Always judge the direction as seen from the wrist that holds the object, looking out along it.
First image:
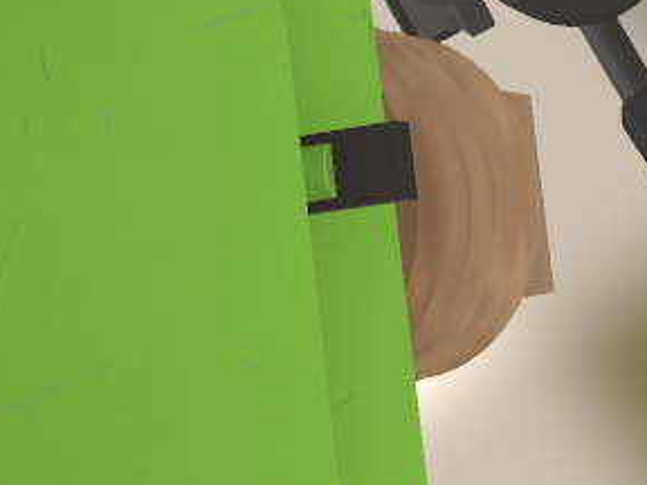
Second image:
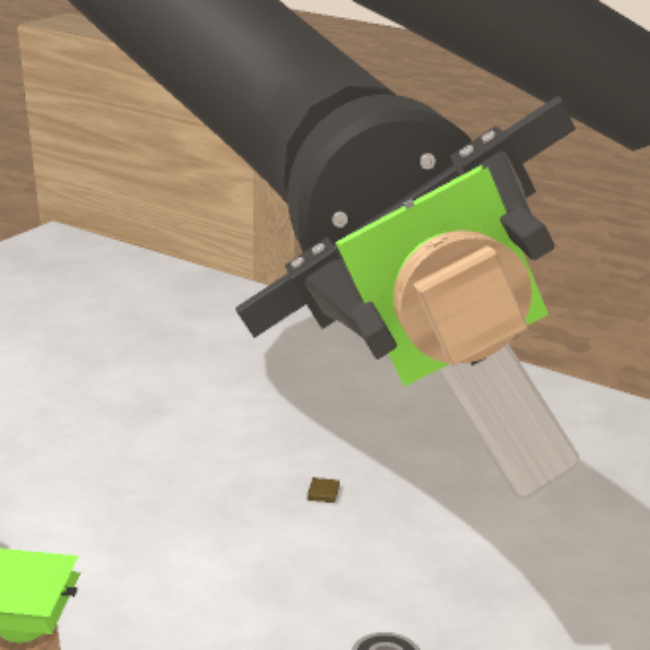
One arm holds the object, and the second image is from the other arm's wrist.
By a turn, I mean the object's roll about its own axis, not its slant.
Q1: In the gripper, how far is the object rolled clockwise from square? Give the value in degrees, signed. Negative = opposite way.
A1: -5
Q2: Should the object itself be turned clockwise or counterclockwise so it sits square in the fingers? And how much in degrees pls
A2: Clockwise, 5°
